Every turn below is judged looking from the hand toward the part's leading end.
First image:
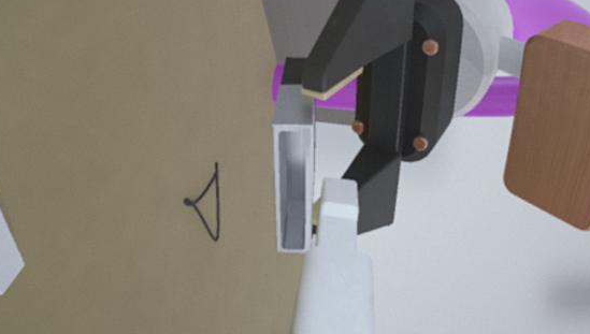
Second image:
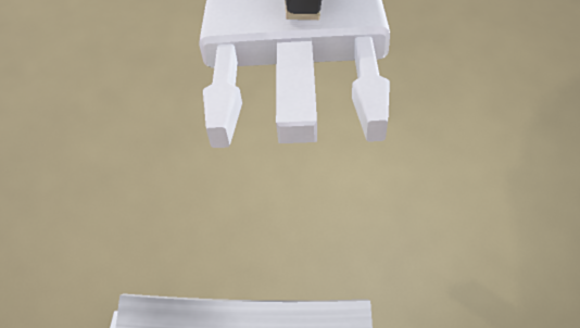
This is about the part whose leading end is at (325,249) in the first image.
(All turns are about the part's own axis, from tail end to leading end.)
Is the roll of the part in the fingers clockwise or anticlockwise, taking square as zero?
Clockwise
